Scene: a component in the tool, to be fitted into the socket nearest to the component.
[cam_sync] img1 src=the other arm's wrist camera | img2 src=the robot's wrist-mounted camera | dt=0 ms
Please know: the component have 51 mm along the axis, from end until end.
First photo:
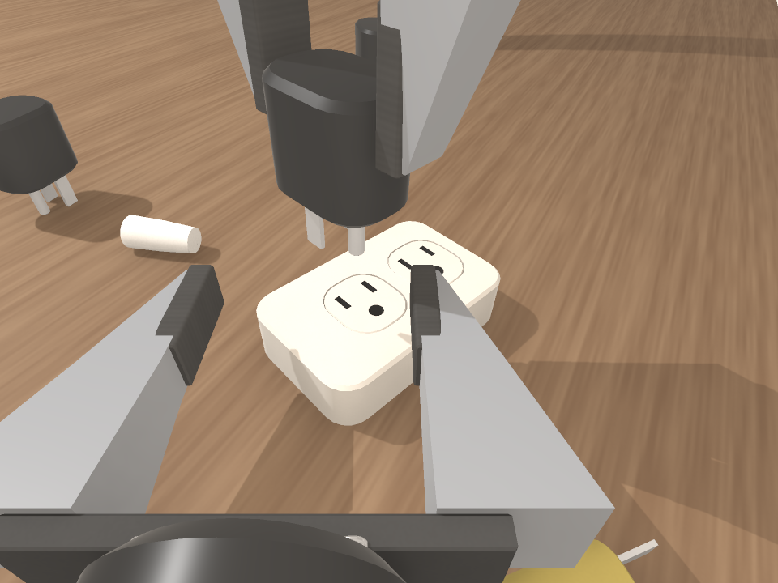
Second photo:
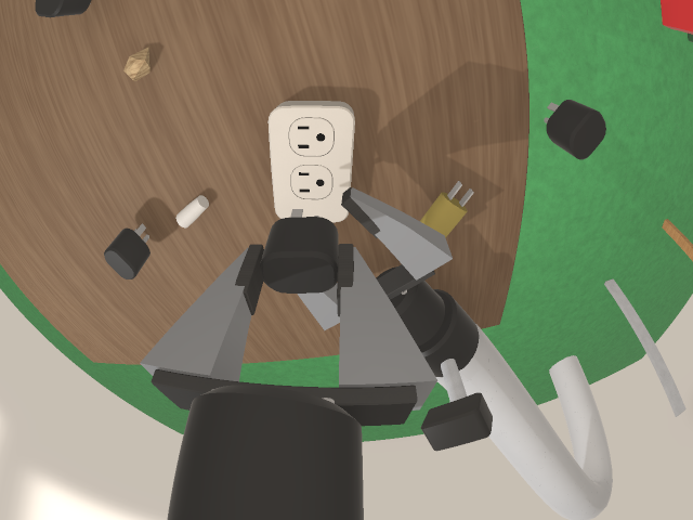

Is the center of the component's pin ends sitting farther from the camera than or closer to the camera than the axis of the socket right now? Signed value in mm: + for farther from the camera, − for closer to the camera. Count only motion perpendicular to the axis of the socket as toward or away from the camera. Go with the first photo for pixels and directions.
-5.9
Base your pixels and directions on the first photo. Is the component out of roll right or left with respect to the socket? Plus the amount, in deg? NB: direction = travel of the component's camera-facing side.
3° right
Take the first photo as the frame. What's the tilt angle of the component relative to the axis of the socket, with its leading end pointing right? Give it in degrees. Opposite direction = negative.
0
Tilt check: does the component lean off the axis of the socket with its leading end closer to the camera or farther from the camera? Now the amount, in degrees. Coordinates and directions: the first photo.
1° farther
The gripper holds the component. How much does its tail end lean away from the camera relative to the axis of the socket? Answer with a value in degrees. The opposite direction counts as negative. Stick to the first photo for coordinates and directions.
-1
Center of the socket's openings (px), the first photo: [365, 301]
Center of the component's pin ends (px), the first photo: [343, 243]
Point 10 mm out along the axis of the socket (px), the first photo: [365, 281]
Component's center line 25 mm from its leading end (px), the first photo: [341, 170]
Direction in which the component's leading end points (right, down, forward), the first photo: [-0.04, 0.72, 0.70]
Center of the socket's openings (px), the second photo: [311, 182]
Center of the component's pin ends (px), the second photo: [307, 218]
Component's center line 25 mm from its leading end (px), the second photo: [303, 243]
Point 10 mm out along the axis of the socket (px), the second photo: [310, 189]
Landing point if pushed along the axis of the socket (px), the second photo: [311, 194]
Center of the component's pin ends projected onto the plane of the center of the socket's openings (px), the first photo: [346, 313]
